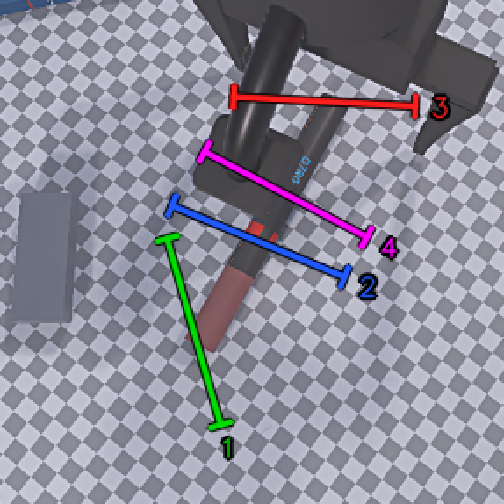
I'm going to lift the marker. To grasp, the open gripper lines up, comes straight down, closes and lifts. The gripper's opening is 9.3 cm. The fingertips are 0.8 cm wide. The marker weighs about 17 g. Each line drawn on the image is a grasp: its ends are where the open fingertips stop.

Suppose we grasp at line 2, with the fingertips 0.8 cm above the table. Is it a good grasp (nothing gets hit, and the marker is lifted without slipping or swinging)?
Yes.
